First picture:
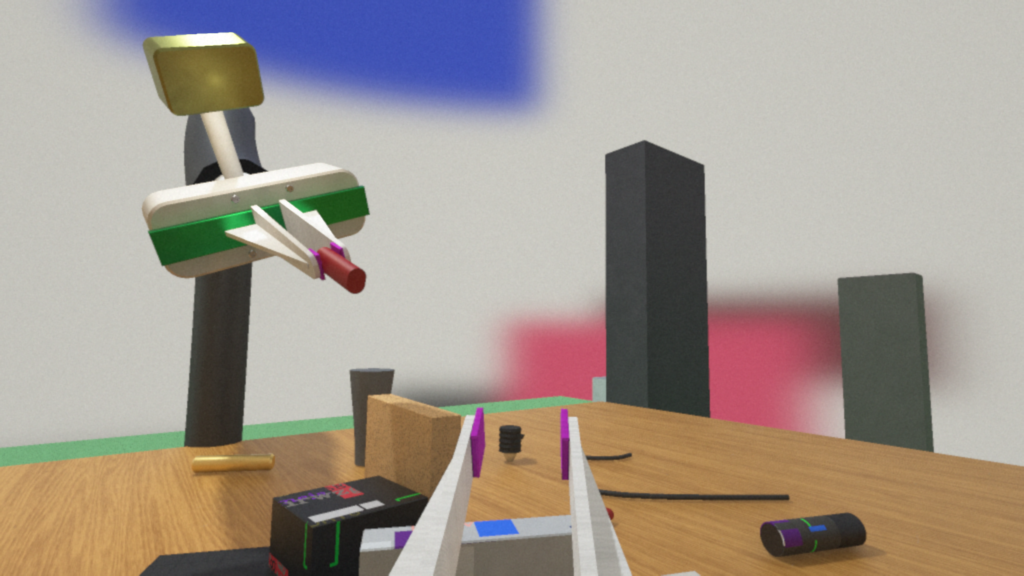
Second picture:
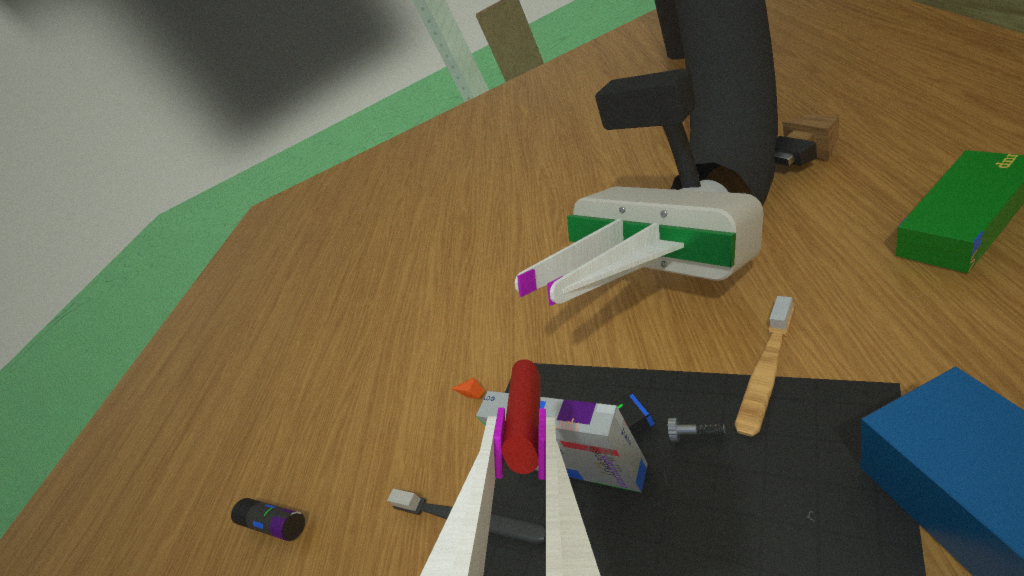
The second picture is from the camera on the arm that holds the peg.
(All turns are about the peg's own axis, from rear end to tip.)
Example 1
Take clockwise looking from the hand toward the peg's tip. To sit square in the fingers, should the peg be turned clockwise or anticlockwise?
clockwise

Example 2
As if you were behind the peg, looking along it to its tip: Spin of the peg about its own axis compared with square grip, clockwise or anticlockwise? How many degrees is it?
anticlockwise, 20°

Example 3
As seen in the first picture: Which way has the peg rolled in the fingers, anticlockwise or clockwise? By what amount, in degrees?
clockwise, 20°
